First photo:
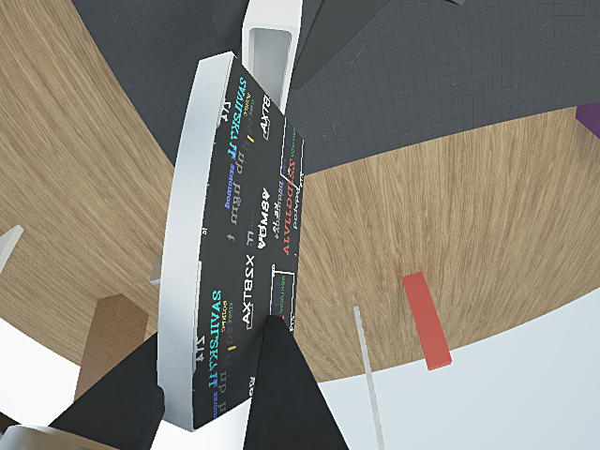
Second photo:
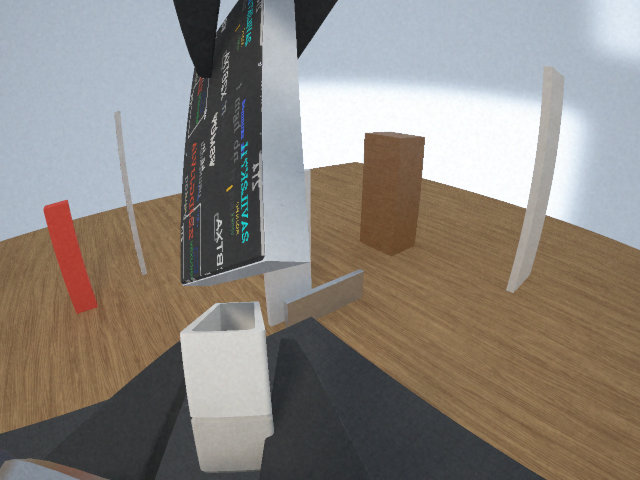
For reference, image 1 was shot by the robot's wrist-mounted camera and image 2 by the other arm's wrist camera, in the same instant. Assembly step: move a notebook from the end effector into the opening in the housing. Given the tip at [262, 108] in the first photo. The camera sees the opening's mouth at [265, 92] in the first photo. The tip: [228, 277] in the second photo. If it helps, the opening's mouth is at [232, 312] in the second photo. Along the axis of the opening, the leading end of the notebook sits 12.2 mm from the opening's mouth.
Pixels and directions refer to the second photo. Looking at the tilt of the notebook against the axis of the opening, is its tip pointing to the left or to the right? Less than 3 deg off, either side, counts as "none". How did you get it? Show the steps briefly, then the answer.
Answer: Tip at [228, 277]
50 mm back along its center line: [228, 142]
If it were straight, that would be at [227, 135]
The difference has a component of 1.1 px to the right
At about 2.71 px/mm, that's 1.1 / 2.71 = 0.4 mm
Its tail end leans asin(0.4 / 50) = 0° that way
Answer: none
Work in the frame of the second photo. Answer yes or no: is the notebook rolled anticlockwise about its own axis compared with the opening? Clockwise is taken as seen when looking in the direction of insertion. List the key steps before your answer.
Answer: Across its tip, its midline runs from [211, 277] to [245, 277]
Matched to the opening, that would run from [210, 278] to [247, 276]
So it's rolled about 27° anticlockwise
Answer: Yes
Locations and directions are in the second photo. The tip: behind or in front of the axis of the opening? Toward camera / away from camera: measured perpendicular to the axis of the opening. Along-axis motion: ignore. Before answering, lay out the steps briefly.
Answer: The second photo: tip at [228, 277], opening at [232, 312]
The first photo: tip at [262, 108], opening at [265, 92]
Let g be the gap along the axis, d the offset away from the second photo's camera, and s the offset to the right in the second photo
s ≈ -0.4 mm
In the second photo it looks 11.7 mm out along the axis: 0.99 g + 0.11 d = 11.7
In the first photo it looks 6.8 mm out along the axis: 0.77 g + 0.63 d + 0.07 s = 6.8
Solving: g = 12.3 mm, d = -4.2 mm
Answer: In front
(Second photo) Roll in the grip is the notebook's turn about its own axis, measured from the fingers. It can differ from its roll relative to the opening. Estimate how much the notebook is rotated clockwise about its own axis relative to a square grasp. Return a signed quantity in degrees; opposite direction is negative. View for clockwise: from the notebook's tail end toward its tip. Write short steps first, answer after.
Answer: Across its tip, its midline runs from [211, 277] to [245, 277]
Square in the fingers, that would run from [209, 277] to [247, 276]
So it's rolled about 20° anticlockwise
Answer: -20
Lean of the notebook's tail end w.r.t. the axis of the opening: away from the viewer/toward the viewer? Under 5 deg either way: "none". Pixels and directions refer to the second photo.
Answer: Away
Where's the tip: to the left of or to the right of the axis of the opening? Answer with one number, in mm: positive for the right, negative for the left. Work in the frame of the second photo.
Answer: -0.4
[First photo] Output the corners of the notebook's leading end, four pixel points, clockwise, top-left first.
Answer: [200, 61], [232, 52], [305, 142], [282, 144]
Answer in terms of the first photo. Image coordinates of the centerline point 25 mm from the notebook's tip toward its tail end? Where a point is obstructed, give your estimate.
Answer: [256, 163]
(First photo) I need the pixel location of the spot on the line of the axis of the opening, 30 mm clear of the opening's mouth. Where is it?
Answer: [257, 149]
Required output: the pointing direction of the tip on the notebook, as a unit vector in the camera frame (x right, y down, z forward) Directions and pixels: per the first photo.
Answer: [0.06, -0.98, 0.17]
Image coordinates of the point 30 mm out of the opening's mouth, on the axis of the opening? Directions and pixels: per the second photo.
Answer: [228, 226]
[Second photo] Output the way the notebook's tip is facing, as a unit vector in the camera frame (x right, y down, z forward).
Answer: [0.07, 0.98, -0.19]
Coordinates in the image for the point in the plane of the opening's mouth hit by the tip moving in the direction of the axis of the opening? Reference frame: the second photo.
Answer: [230, 313]
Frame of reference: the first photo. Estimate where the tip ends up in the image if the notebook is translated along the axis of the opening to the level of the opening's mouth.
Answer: [265, 86]
